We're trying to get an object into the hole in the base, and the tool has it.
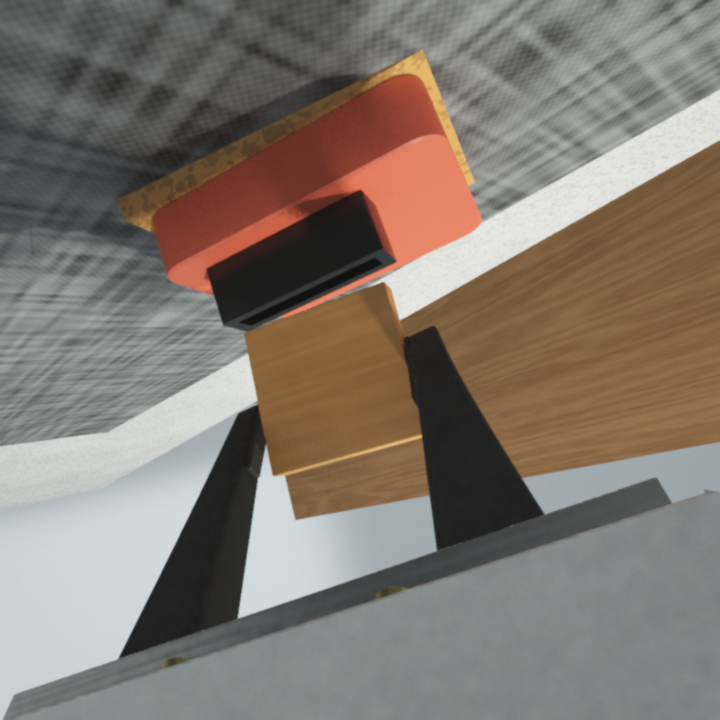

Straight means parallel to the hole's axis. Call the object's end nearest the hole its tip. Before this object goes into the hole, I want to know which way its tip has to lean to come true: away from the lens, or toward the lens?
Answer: Toward the lens
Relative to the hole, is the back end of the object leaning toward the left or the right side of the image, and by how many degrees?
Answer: Toward the left side, 5 degrees
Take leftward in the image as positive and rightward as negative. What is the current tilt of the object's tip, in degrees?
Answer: -5°
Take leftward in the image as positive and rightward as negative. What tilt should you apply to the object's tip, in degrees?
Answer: 5°
